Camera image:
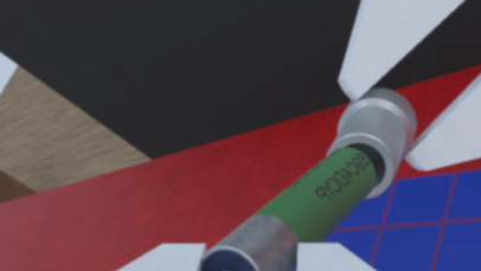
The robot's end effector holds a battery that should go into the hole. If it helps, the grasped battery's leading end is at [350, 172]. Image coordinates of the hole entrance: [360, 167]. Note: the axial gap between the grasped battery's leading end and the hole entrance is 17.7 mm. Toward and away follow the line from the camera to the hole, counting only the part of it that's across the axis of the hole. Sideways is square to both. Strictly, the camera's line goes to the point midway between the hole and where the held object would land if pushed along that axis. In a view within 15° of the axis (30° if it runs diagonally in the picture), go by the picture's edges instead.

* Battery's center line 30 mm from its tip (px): [276, 239]
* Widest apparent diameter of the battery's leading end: 53 px
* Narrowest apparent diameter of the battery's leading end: 45 px
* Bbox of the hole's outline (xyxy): [334, 142, 385, 191]
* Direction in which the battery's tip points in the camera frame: [0.39, -0.26, 0.88]
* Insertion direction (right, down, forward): [0.18, -0.28, 0.94]
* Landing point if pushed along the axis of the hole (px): [365, 142]
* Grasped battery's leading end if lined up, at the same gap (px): [345, 200]
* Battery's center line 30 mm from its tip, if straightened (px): [316, 244]
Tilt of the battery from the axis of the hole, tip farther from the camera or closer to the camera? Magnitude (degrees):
Closer, 5 deg
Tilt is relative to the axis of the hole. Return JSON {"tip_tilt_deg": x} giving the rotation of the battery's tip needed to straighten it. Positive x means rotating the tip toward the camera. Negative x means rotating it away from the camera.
{"tip_tilt_deg": -5}
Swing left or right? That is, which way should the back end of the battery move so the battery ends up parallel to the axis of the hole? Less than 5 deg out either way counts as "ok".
Right
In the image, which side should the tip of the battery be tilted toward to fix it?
Left
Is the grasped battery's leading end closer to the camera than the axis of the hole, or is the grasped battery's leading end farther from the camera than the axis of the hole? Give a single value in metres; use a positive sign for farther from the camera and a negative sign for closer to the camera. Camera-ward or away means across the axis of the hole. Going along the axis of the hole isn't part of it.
-0.006
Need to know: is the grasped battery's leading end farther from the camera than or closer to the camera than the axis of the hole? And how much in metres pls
Closer, 0.006 m
